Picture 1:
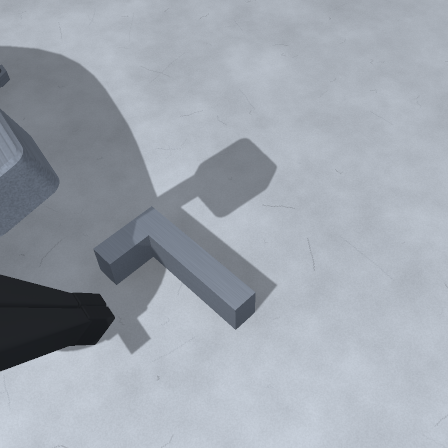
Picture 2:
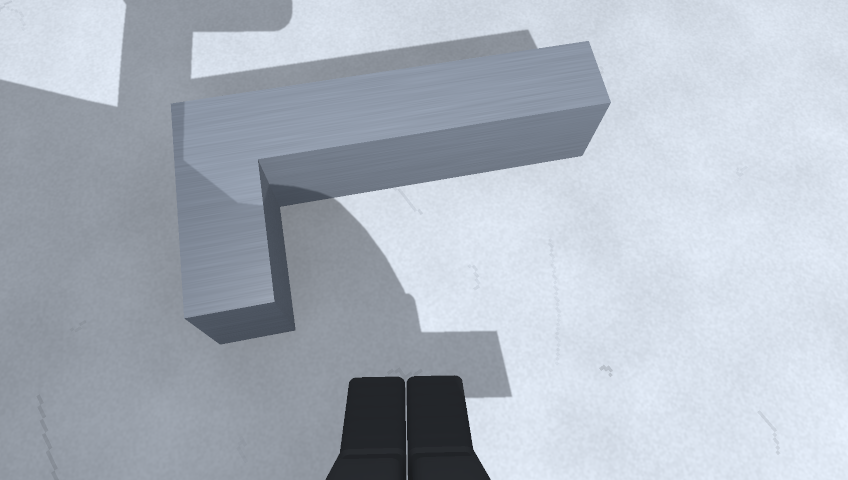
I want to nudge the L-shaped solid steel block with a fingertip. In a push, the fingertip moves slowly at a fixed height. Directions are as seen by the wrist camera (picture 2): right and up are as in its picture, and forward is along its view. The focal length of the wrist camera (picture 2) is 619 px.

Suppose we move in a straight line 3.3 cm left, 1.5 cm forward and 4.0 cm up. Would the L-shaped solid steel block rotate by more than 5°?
Yes
